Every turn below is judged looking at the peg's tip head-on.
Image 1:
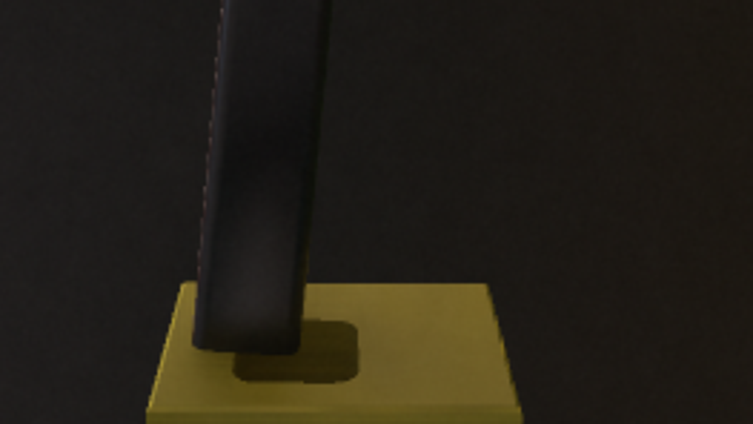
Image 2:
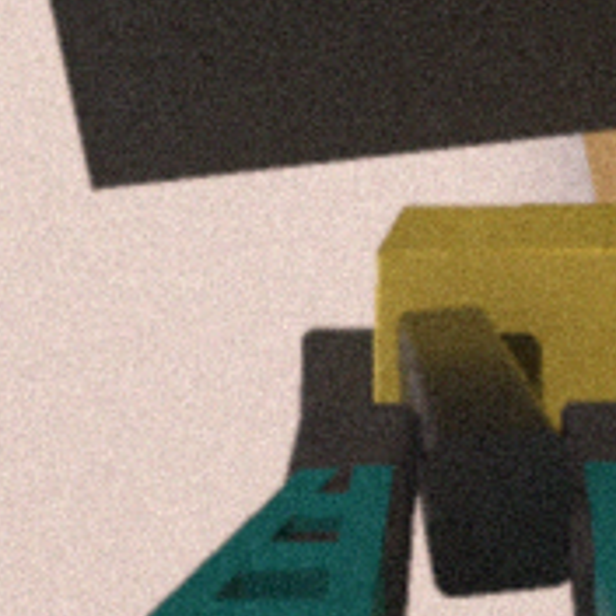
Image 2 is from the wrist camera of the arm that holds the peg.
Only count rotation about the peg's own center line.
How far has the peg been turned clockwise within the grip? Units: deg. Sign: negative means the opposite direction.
+3

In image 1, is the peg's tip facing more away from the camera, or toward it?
away
